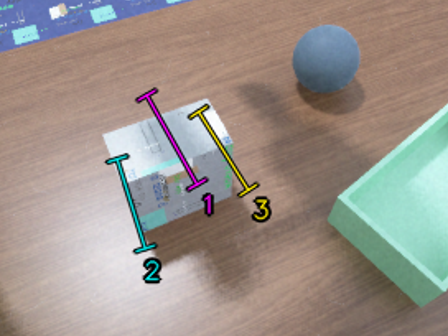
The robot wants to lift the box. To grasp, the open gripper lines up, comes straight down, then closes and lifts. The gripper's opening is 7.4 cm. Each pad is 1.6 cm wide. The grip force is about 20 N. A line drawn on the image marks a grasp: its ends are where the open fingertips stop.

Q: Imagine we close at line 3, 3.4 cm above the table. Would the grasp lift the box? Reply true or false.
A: true
